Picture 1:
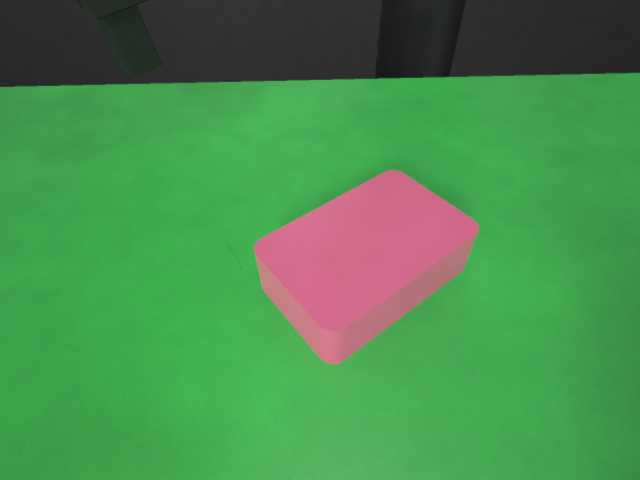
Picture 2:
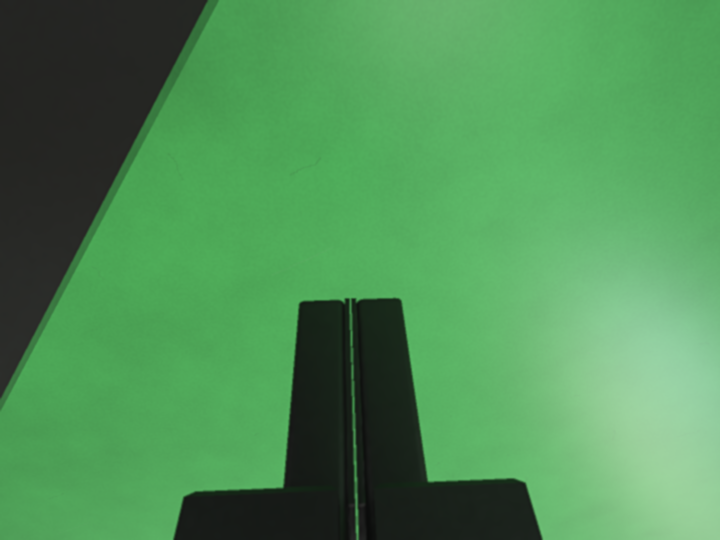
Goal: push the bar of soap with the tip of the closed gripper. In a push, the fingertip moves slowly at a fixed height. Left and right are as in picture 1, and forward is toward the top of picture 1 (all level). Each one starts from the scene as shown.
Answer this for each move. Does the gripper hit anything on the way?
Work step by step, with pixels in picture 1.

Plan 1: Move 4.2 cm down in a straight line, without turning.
Path of the gripper's tip: (141, 66) to (163, 127)
Height above the table: 3.7 cm to -0.5 cm
After 3.6 cm, a finger hits the table at (147, 126).
Answer: Yes.

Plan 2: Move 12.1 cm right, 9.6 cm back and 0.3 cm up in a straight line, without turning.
Path of the gripper's tip: (141, 66) to (350, 152)
Height above the table: 3.7 cm to 4.0 cm
Nothing is in the way.
Answer: No.

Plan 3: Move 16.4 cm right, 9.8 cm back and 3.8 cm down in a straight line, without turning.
Path of the gripper's tip: (141, 66) to (434, 220)
Height above the table: 3.7 cm to -0.1 cm
After 15.4 cm, a finger hits the bar of soap at (367, 182).
Answer: Yes.
